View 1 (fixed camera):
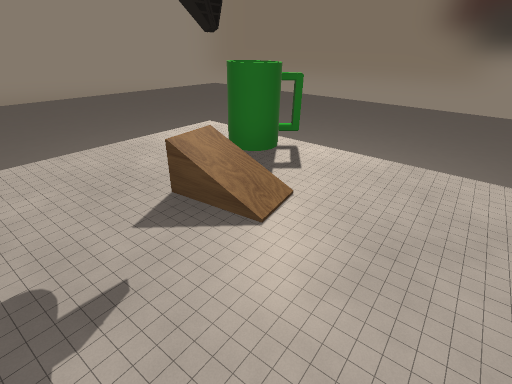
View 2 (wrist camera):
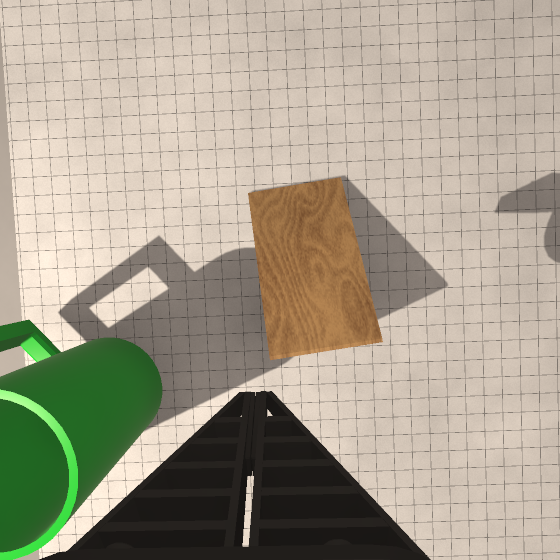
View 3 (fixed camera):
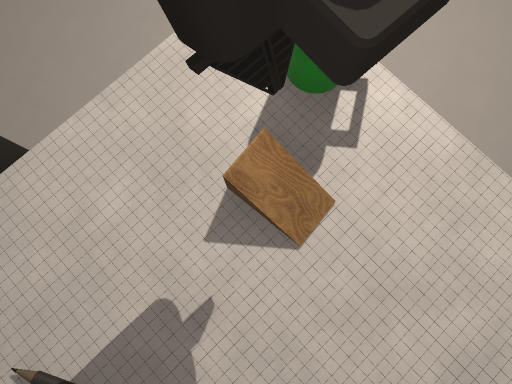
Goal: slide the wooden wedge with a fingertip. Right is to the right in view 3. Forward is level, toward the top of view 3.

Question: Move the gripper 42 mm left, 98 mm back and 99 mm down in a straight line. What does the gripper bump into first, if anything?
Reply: Nothing
